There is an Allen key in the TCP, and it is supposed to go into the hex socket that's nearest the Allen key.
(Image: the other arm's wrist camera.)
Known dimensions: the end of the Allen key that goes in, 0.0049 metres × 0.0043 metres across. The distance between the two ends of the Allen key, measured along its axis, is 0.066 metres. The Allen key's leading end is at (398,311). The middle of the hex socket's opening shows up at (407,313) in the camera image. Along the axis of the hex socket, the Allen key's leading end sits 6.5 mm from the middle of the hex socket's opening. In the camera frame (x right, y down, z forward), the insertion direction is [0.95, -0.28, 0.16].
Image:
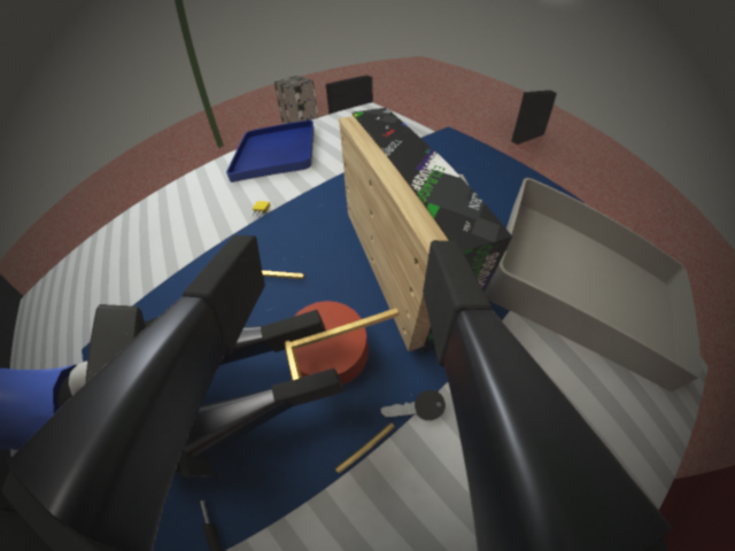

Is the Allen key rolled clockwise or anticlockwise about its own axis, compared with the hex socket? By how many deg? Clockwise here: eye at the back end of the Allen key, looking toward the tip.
Hard to tell from this view: probably between 16° clockwise and 44° anticlockwise. I'd look again from closer, or from another side.
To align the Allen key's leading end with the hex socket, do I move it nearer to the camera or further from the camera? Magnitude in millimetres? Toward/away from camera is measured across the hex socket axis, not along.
Unclear from this view: probably between 4.0 mm further and 15.0 mm further. A closer look or another angle would help.
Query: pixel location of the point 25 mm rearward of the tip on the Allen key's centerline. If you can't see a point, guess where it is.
(355,325)
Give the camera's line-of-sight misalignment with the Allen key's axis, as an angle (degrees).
79
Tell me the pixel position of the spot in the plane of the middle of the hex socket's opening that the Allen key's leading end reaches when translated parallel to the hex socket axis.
(408,308)
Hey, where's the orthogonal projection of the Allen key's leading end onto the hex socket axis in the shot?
(397,317)
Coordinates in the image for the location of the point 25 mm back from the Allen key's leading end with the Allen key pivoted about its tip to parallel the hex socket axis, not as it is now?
(355,325)
